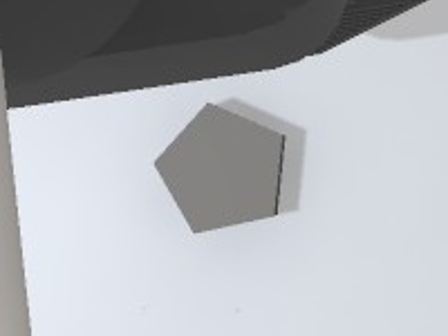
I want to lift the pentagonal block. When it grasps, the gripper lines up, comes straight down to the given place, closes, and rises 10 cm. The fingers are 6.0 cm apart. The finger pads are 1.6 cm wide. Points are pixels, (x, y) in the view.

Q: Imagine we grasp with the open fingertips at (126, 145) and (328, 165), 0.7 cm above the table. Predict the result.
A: It's held firmly, and lifts cleanly.
